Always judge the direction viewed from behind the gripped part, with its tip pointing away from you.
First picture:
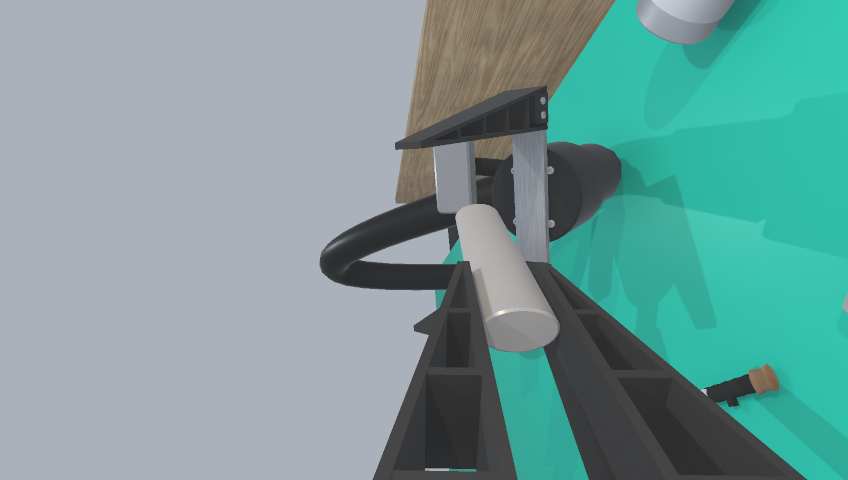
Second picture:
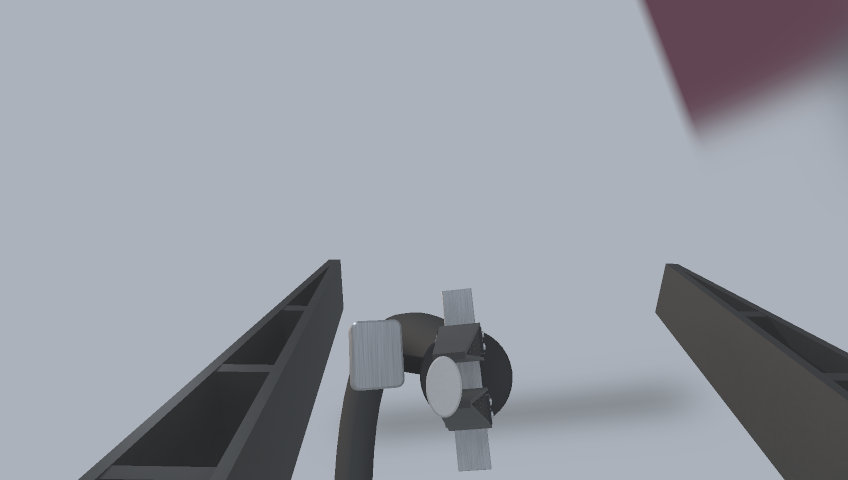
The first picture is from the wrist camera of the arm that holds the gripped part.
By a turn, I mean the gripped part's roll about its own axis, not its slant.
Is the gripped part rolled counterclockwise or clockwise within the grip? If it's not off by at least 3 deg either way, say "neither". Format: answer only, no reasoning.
Counterclockwise
